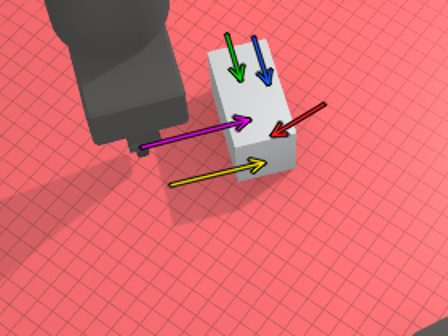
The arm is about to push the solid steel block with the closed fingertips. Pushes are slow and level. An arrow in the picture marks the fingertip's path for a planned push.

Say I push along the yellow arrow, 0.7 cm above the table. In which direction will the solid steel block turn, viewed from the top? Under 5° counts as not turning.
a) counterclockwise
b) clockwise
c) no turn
a
